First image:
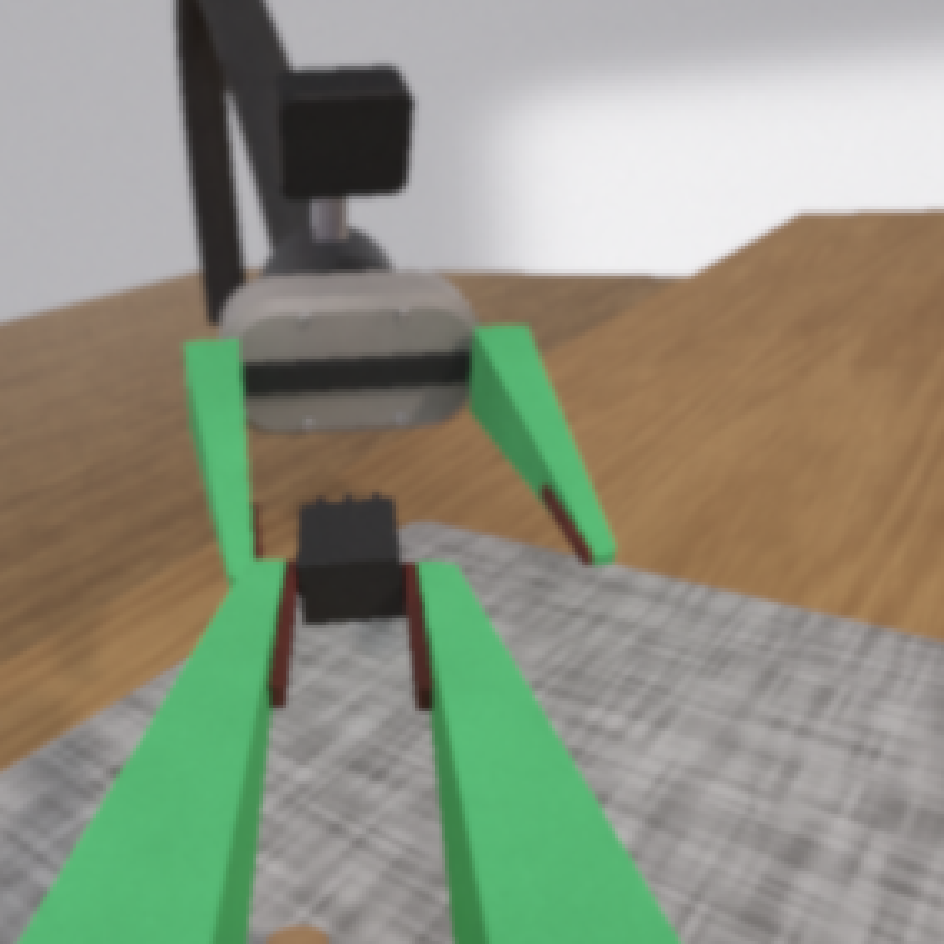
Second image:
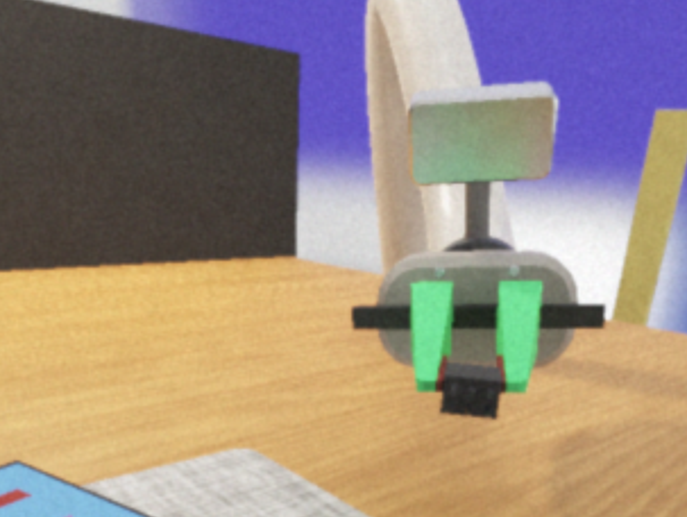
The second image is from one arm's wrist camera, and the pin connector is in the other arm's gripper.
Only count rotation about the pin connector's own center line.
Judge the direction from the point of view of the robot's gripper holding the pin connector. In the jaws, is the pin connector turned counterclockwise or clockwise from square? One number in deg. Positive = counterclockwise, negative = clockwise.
5.5
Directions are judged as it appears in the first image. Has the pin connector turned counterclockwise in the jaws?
Yes
